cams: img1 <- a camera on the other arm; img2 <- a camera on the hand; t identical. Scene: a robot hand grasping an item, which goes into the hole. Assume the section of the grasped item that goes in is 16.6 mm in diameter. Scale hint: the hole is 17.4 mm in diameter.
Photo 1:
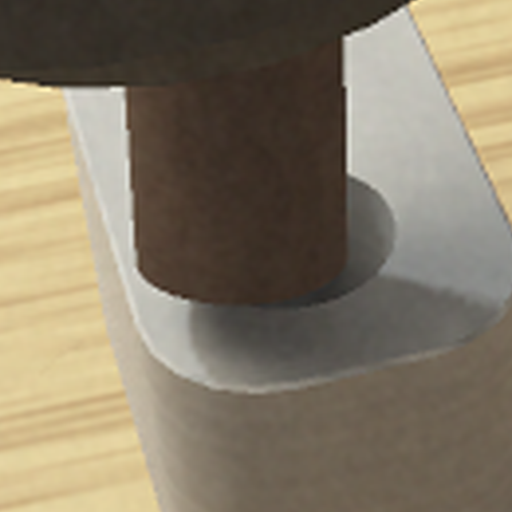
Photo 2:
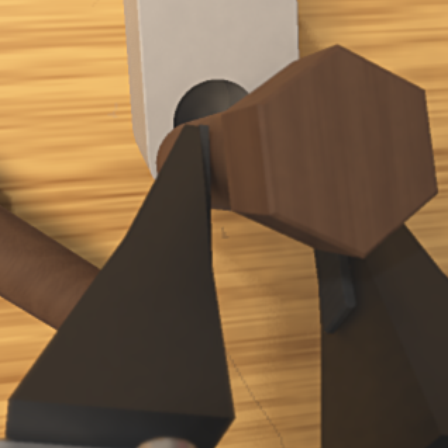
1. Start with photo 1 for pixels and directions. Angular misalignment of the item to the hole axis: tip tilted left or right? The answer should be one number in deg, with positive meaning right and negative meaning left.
-4
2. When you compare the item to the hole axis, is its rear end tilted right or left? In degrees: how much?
4 degrees right
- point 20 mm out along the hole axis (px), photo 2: (240, 143)
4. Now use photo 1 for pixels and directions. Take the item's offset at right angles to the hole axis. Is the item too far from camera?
No
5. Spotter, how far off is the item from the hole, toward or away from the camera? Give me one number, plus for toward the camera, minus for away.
+8 mm
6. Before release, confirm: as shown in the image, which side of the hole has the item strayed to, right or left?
Left
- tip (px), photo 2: (197, 164)
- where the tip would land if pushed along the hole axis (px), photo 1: (248, 303)
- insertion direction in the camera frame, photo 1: [0.06, 0.67, 0.74]
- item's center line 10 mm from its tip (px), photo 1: (237, 137)
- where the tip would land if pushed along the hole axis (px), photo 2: (193, 157)
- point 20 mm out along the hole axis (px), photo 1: (268, 37)
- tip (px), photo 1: (242, 256)
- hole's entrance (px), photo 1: (289, 235)
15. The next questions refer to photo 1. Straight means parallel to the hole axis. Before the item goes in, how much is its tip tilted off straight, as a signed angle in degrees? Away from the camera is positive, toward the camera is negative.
-16°
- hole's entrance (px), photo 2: (216, 122)
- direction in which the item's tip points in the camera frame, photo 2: [-0.26, 0.10, 0.96]
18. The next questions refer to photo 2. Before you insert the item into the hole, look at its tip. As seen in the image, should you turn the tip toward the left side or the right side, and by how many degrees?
The right side, 6 degrees
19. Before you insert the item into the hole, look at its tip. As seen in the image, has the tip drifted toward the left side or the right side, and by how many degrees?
The left side, 6 degrees
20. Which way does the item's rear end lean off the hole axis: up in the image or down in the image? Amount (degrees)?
15 degrees up
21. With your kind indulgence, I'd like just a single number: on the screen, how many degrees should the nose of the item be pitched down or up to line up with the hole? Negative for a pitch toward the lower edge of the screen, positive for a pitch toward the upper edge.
+15°
